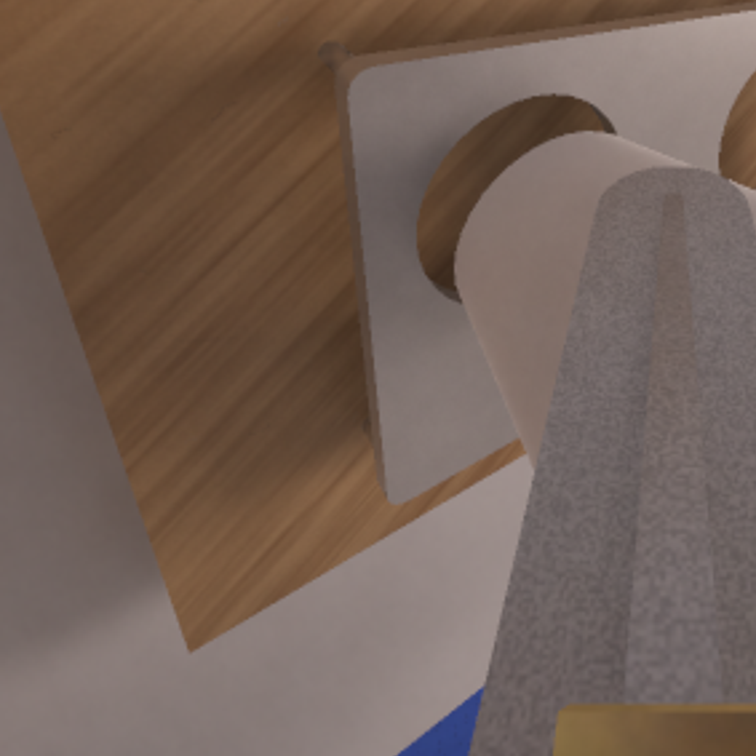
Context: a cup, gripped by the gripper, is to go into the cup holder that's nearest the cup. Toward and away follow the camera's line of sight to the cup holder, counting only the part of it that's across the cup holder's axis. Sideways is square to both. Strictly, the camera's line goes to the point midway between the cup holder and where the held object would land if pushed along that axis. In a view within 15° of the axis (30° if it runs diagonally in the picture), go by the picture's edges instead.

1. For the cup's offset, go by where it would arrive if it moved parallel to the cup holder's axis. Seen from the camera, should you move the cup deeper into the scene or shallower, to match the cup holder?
Shallower
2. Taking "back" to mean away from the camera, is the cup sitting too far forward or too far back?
too far back
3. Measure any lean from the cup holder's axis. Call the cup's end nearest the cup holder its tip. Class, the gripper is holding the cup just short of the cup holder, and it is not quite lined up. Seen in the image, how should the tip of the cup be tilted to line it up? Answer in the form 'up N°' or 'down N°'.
down 3°
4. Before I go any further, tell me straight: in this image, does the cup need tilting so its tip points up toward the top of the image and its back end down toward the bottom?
No
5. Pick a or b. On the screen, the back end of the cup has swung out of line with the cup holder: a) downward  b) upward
a
